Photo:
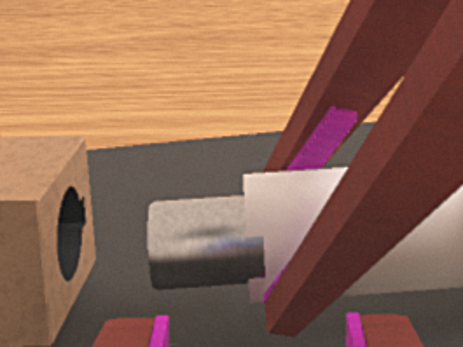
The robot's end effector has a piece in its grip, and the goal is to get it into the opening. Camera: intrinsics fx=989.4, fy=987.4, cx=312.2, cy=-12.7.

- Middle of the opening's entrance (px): [70, 233]
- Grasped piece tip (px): [152, 245]
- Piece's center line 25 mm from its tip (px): [289, 236]
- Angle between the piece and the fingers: 65°
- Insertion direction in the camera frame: [-1.00, 0.03, 0.03]
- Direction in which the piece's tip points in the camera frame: [-1.00, 0.05, -0.07]
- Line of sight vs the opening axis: 74°
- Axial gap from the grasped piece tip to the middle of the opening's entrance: 17 mm
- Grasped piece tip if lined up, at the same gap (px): [159, 231]
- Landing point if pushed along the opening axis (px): [59, 247]
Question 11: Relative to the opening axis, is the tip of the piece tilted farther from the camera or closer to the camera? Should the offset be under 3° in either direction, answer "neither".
Closer
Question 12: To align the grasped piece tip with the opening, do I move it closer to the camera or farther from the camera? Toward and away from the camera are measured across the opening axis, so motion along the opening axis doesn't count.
Farther
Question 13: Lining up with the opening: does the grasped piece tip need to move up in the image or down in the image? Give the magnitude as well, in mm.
3 mm up
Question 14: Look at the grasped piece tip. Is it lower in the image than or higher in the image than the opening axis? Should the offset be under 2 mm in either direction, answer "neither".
Lower
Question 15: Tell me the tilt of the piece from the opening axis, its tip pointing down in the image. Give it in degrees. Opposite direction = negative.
+3
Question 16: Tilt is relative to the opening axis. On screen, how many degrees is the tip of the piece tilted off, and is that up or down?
3°, down
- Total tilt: 6°
